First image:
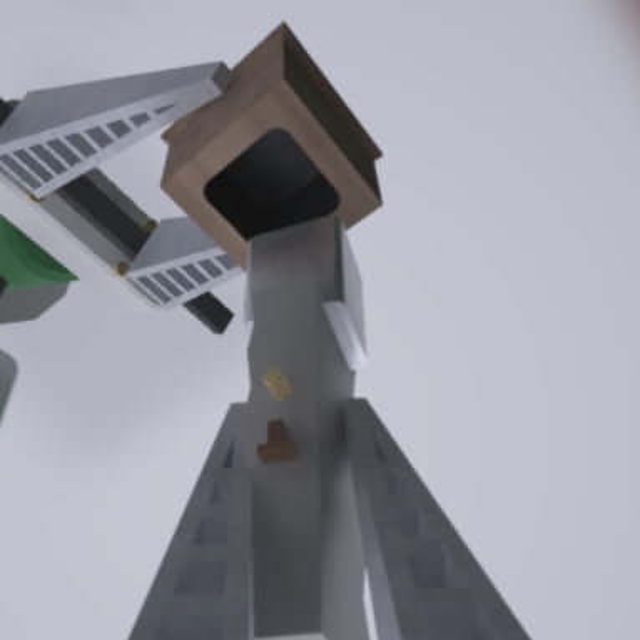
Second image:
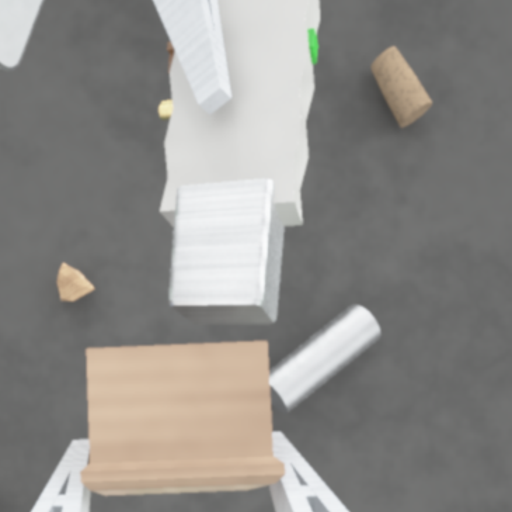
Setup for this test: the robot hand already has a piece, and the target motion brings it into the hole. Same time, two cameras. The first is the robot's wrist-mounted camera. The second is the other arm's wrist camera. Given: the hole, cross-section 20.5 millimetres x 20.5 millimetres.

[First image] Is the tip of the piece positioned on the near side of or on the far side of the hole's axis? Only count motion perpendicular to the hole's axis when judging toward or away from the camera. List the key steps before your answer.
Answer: The first image: leading end at (306, 259), hole at (272, 196)
The second image: leading end at (223, 315), hole at (174, 366)
Let g be the gap along the axis, d the offset away from the first image's camera, and s the offset to the right in the first image
s ≈ 6.3 mm
In the first image it looks 11.4 mm out along the axis: 0.48 g + 0.88 d - 0.04 s = 11.4
In the second image it looks 9.4 mm out along the axis: 0.97 g + 0.14 d - 0.19 s = 9.4
Solving: g = 9.8 mm, d = 7.9 mm
Final answer: far side
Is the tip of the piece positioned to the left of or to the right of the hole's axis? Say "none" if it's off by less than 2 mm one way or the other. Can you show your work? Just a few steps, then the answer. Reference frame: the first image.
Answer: Leading end at (306, 259), hole at (272, 196)
Gap along the axis ≈ 9.8 mm
Pushed straight in, it lands at (304, 232)
Its miss has a component of 31.9 px right
Scale that way ≈ 5.11 px/mm
Offset = 31.9 / 5.11 = 6.2 mm
Final answer: right
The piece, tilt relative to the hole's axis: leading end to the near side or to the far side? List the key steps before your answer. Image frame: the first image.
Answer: If it were straight, the piece would be seen about 33° from end-on
It's seen about 42° from end-on
Its rear end leans 42 - 33 = 9° to the far side, so its leading end points to the near side
Final answer: near side
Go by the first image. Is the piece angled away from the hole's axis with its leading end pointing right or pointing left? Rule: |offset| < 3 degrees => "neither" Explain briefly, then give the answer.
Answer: Leading end at (306, 259)
50 mm back along its center line: (307, 488)
If it were straight, that would be at (316, 456)
The difference has a component of 8.9 px left
At about 6.79 px/mm, that's 8.9 / 6.79 = 1.3 mm
Its rear end leans asin(1.3 / 50) = 1° that way, so its leading end points right
Final answer: neither
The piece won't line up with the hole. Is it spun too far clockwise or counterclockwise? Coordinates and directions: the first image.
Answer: It's spun 20° too far clockwise.
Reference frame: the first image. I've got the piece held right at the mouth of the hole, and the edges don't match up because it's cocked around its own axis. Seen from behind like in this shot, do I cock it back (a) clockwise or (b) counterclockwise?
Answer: b
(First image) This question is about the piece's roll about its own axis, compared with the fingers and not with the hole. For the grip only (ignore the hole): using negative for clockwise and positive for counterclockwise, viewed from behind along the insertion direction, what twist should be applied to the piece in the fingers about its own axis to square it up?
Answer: -19°
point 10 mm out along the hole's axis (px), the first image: (271, 224)
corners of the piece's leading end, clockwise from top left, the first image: (248, 238), (337, 213), (360, 280), (278, 300)
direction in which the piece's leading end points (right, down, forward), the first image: [0.04, -0.84, 0.55]
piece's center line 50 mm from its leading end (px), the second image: (244, 49)
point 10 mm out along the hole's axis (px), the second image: (171, 316)
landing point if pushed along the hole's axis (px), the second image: (226, 364)
